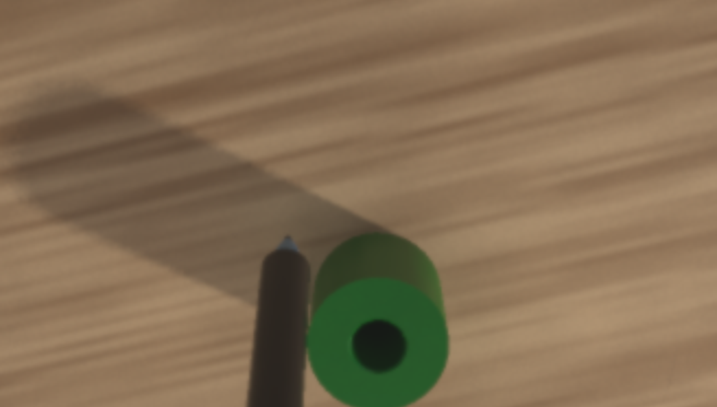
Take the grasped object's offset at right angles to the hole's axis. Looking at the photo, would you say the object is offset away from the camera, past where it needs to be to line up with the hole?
No
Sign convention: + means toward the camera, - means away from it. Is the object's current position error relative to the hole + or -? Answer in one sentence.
The error is +.
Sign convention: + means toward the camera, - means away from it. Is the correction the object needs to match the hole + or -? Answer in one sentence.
The correction is -.
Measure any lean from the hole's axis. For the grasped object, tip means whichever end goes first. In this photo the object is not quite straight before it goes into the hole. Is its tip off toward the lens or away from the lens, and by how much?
Toward the lens, 14°
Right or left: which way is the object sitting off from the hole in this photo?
left
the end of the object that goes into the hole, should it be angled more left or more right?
right
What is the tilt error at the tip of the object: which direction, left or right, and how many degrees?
Left, 2°
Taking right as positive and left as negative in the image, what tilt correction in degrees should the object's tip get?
2°
